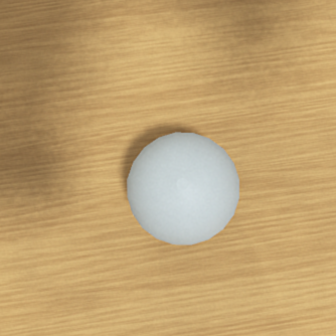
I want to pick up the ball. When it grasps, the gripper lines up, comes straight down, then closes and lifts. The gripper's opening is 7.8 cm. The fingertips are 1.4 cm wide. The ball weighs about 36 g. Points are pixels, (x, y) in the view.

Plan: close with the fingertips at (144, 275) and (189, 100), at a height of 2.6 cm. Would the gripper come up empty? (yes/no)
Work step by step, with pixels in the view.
Way in: clear.
The fingers overlap it by 2.2 cm from their tips.
Width at the pads: 4.7 cm
Once gripped, the pads press on it about 10° from head-on.
Weight: about 36 g
Center of mass: (183, 188), 0.7 cm horizontally from the middle of where it's gripped
The pads can hold that.
Answer: no
